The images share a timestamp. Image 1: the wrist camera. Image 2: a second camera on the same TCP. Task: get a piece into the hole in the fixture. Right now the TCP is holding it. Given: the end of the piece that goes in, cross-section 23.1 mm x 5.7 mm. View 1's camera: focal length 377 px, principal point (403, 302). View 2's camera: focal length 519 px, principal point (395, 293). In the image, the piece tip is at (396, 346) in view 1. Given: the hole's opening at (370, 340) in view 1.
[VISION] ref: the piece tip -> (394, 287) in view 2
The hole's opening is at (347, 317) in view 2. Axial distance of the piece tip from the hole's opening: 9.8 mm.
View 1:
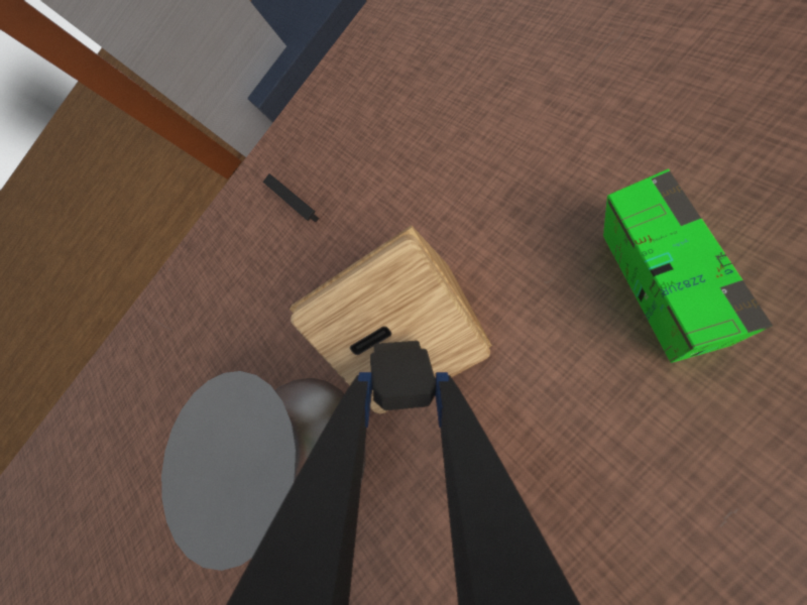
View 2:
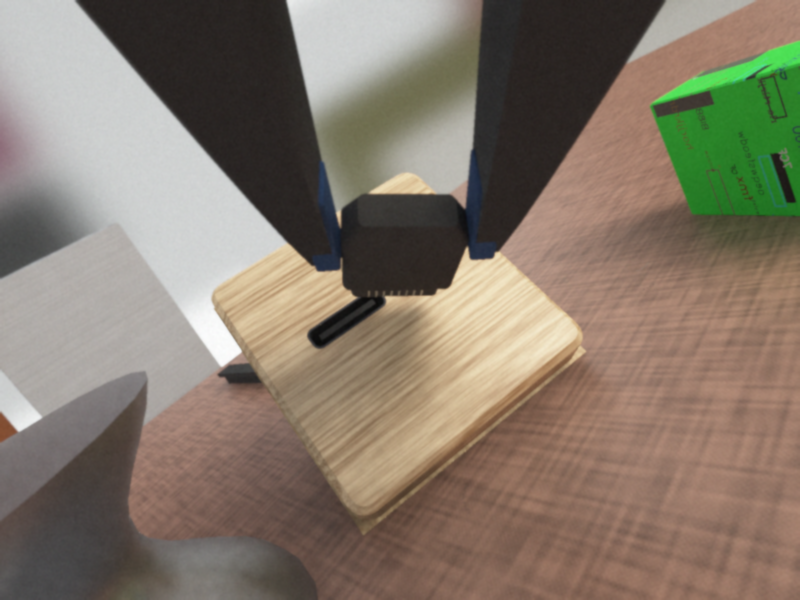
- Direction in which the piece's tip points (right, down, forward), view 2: [-0.08, 0.41, 0.91]
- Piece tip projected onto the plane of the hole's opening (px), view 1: (396, 335)
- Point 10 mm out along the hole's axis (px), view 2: (342, 300)
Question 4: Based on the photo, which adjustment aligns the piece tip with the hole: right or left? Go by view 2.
Left
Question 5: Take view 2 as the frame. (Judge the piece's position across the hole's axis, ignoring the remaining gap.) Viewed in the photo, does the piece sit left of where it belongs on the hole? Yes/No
No
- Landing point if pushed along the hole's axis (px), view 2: (396, 304)
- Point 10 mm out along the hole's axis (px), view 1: (368, 351)
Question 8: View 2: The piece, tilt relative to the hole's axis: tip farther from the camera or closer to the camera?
Farther
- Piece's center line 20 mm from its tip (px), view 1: (401, 373)
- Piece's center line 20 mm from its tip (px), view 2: (400, 251)
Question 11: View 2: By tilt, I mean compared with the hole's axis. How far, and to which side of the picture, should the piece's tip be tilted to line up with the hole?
6° to the right
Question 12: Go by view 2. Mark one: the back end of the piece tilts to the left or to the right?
right
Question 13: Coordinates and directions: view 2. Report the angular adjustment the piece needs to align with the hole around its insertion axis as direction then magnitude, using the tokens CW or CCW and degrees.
CCW 34
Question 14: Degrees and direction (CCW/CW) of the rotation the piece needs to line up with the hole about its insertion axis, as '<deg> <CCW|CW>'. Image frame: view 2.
34 CCW
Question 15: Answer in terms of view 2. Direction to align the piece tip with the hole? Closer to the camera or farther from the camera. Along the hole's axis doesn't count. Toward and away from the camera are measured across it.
Closer
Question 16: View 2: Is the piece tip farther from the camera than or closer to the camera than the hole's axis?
Farther
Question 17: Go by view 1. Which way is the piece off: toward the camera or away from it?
Toward the camera, 4.4 mm.
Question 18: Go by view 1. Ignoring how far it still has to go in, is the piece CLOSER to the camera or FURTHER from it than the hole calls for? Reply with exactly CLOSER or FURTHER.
CLOSER
